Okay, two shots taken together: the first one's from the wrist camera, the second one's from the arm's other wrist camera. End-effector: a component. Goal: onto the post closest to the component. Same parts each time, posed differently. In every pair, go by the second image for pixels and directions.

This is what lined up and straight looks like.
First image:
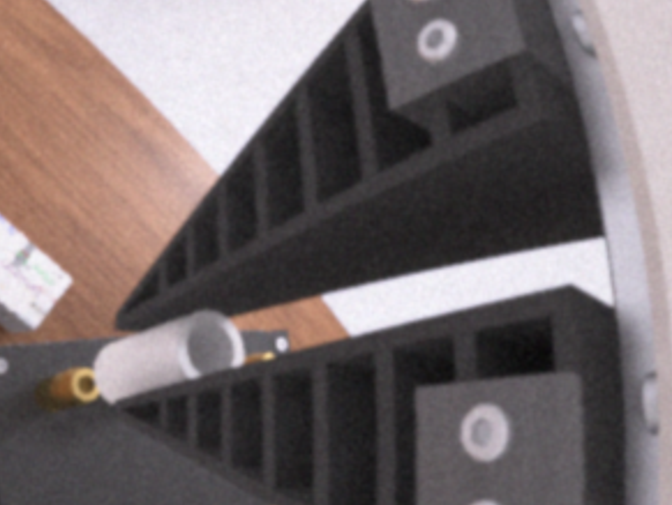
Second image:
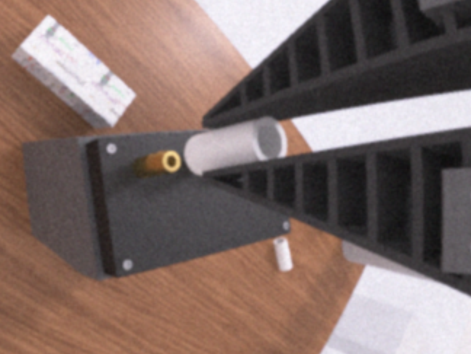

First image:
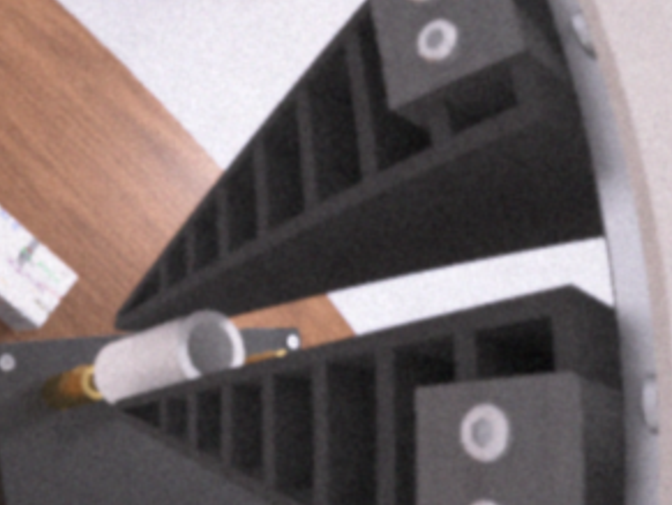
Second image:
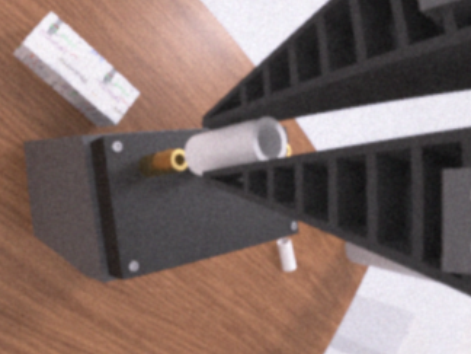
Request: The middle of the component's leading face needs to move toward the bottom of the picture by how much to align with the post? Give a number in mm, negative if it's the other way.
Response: 0.1

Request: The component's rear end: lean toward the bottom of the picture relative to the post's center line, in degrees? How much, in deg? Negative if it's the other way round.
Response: 0

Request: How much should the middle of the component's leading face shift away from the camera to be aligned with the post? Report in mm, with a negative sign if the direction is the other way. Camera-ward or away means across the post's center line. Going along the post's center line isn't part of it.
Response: 0.1

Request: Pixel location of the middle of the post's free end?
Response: (179, 159)

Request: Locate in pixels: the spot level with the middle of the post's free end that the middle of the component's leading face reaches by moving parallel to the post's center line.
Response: (179, 159)

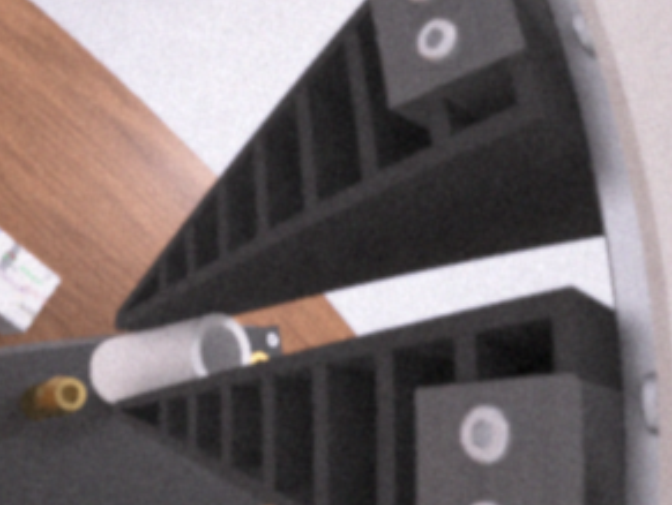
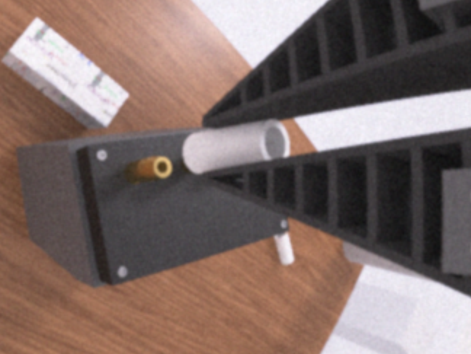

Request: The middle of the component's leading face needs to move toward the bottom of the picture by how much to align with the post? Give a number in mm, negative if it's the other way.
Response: 2.3

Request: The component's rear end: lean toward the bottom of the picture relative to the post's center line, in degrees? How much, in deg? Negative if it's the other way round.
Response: 3

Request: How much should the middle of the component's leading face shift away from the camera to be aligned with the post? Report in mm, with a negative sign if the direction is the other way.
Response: -4.4

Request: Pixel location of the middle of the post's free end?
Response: (162, 167)

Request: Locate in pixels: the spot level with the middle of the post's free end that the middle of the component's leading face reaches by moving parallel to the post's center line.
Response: (170, 159)
